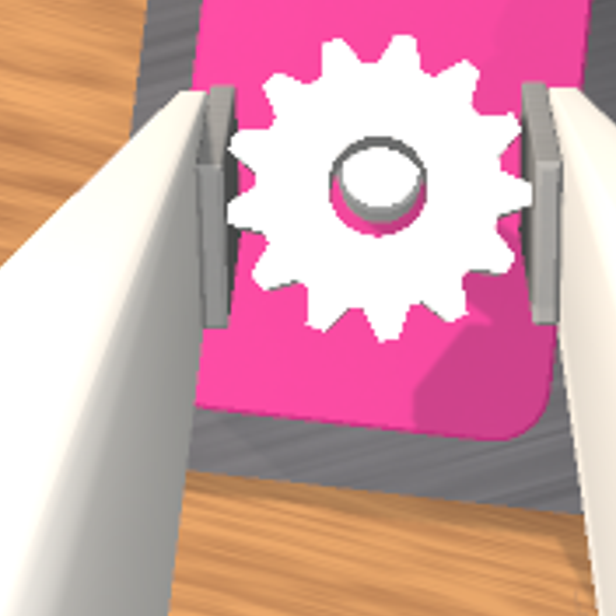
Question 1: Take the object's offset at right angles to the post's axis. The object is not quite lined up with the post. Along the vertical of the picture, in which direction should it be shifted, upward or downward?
Upward
